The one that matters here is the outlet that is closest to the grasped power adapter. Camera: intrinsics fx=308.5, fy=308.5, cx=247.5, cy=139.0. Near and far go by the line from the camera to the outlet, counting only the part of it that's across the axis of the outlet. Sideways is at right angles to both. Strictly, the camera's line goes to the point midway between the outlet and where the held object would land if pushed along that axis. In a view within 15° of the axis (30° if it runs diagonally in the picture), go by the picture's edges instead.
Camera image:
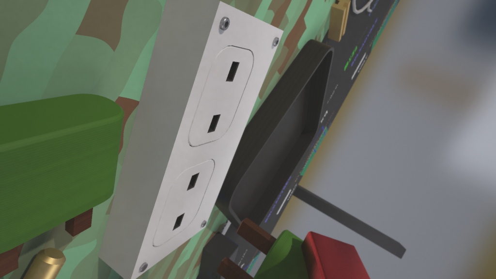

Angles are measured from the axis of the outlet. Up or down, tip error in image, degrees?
Up 3°
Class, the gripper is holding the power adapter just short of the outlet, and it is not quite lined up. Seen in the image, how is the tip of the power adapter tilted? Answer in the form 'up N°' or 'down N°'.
up 3°
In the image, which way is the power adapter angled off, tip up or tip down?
Tip up
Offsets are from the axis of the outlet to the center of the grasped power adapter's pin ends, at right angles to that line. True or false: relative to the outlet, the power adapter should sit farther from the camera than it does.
False
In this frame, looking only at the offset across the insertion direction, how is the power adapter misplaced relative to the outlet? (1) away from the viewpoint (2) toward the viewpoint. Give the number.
1
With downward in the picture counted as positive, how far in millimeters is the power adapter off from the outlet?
+3.9 mm
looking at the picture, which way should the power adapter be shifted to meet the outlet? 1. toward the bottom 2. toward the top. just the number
2
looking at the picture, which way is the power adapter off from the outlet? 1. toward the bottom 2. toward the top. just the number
1
